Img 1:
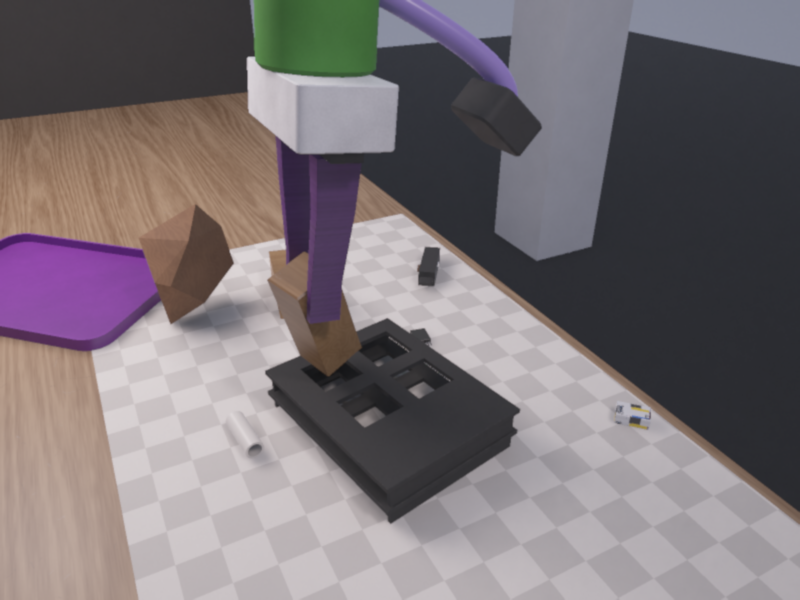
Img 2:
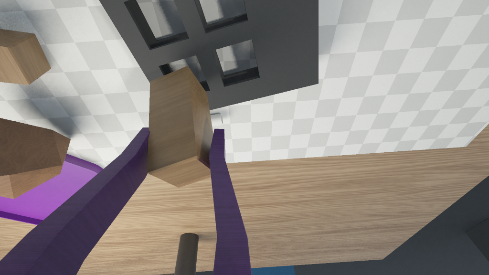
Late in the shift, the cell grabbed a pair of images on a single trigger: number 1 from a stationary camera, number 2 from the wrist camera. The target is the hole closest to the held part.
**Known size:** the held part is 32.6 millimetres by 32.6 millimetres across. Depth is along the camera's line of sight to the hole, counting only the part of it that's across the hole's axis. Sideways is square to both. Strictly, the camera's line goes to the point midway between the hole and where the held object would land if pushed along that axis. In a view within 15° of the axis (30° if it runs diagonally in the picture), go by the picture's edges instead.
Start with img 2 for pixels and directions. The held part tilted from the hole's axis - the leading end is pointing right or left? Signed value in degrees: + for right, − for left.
-14
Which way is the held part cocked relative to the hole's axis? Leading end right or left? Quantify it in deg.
14 degrees left
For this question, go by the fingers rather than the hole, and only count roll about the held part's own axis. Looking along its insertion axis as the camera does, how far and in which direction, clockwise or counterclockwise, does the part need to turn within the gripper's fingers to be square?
It needs to turn 18° clockwise in the fingers.
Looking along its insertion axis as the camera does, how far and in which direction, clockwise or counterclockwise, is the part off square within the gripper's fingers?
It's 18° counterclockwise off square in the fingers.
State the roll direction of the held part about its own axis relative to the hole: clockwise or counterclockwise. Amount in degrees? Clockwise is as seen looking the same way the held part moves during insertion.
6 degrees counterclockwise
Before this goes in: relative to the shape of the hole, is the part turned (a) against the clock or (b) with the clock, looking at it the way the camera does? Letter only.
a
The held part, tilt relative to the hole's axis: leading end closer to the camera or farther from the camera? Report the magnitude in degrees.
10 degrees closer
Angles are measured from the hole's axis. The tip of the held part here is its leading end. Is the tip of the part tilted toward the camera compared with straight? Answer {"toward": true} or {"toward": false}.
{"toward": true}
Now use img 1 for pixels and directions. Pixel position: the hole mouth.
(331, 371)
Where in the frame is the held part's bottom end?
(330, 352)
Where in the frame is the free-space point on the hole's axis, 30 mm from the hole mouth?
(329, 337)
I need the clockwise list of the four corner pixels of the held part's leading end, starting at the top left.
(302, 355), (332, 330), (359, 348), (328, 375)
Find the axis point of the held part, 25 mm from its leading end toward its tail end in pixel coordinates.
(322, 329)
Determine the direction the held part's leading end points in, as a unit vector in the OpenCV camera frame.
[0.17, 0.69, 0.70]
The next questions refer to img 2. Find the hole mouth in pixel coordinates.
(185, 78)
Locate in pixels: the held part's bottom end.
(180, 86)
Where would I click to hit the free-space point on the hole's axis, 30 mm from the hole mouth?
(180, 97)
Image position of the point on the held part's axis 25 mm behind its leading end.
(181, 110)
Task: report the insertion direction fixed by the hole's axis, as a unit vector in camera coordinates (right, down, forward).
[-0.05, -0.69, 0.72]
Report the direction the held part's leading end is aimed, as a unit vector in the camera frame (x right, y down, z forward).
[-0.20, -0.84, 0.50]
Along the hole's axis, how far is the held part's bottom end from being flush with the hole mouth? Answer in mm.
15.6 mm
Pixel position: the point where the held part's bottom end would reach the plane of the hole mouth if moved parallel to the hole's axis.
(183, 78)
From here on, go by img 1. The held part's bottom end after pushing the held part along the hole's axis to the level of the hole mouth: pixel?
(331, 369)
